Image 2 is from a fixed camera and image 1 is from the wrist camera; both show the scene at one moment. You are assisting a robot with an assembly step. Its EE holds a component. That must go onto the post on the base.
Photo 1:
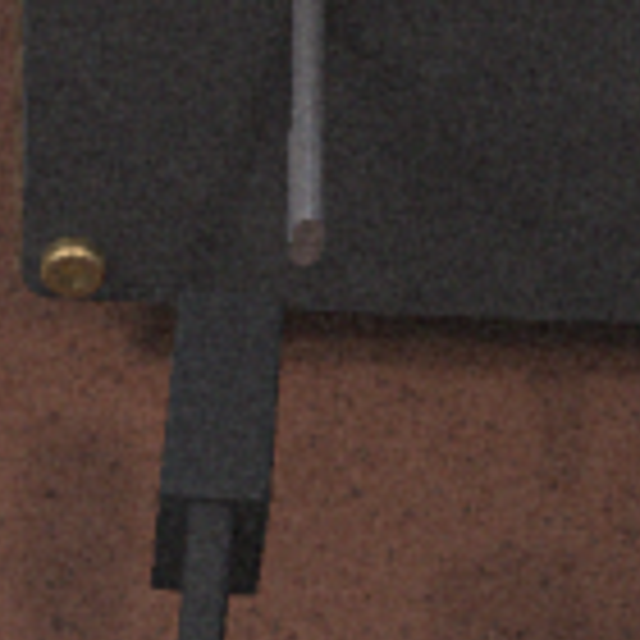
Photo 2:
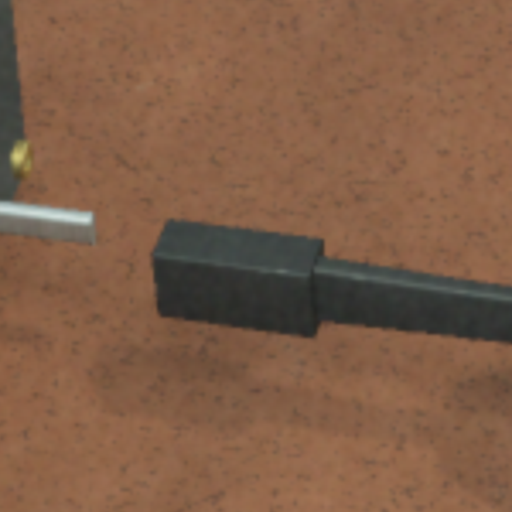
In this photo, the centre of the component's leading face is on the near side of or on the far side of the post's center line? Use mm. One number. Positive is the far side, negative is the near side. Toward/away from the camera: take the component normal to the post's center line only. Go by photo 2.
-5
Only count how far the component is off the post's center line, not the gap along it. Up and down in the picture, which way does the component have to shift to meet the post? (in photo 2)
Up
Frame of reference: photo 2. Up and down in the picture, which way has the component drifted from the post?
Down
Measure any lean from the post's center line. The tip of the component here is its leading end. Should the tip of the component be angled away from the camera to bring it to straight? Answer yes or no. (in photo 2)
no
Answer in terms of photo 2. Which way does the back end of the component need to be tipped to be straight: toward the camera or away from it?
The back end needs to be tipped away from the camera.
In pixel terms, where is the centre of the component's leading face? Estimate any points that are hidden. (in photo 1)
(226, 341)
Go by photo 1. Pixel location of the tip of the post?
(307, 242)
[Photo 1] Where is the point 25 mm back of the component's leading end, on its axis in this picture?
(206, 580)
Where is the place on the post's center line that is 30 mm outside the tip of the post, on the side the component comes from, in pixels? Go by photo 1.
(304, 526)
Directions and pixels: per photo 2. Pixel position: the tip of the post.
(93, 229)
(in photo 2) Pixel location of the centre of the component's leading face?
(162, 267)
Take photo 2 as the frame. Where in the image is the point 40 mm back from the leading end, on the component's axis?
(457, 307)
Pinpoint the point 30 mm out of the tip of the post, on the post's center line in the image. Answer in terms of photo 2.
(305, 256)
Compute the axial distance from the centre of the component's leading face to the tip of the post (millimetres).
12 mm
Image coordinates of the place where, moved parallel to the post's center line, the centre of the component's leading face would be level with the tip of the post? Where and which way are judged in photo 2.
(81, 256)
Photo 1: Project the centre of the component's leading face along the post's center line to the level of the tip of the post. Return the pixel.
(229, 237)
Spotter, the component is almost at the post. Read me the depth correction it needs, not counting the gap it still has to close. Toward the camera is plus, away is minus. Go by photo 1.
-1 mm
